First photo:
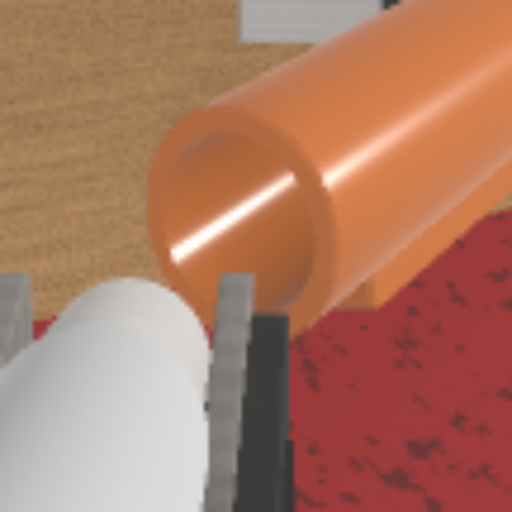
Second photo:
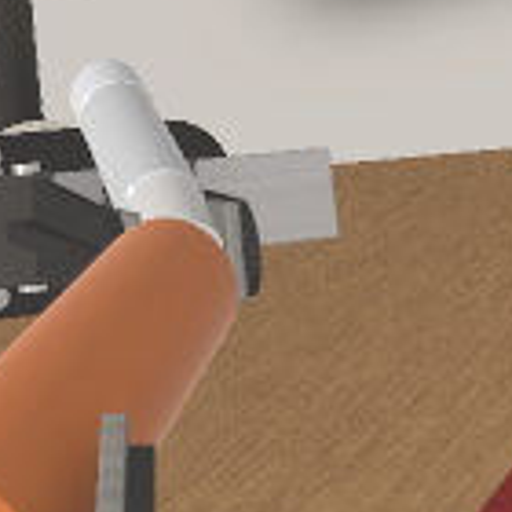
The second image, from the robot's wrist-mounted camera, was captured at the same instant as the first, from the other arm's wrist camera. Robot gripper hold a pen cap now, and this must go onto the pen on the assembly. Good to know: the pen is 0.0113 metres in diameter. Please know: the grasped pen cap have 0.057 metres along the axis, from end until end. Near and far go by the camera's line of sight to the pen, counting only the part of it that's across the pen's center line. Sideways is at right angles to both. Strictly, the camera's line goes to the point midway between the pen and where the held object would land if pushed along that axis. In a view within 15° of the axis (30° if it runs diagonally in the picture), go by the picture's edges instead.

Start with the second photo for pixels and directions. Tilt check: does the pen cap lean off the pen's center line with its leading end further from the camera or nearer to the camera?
further

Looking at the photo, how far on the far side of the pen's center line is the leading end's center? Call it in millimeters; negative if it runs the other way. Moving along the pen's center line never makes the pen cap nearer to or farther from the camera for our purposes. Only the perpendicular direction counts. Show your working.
The second photo: leading end at [170, 286], pen at [202, 292]
The first photo: leading end at [236, 225], pen at [144, 327]
Let g be the gap along the axis, d the offset away from the second photo's camera, and s the offset to the right in the second photo
s ≈ -3.2 mm
In the second photo it looks -2.2 mm out along the axis: 0.55 g + 0.84 d + 0.02 s = -2.2
In the first photo it looks 8.1 mm out along the axis: 0.29 g - 0.96 d - 0.01 s = 8.1
Solving: g = 6.1 mm, d = -6.6 mm
So: -6.6

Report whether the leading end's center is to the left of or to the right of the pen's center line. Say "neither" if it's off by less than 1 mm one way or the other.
left

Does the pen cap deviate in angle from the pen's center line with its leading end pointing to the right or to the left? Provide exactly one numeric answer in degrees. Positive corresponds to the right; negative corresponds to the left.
23
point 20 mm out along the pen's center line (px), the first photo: [177, 251]
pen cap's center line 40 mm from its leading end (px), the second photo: [36, 458]
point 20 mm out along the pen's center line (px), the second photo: [249, 389]
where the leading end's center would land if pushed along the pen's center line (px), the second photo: [159, 260]
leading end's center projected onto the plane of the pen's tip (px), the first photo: [229, 247]

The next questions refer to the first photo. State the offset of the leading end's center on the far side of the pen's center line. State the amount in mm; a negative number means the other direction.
-6.5

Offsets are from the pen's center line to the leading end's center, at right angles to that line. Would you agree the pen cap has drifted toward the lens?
Yes
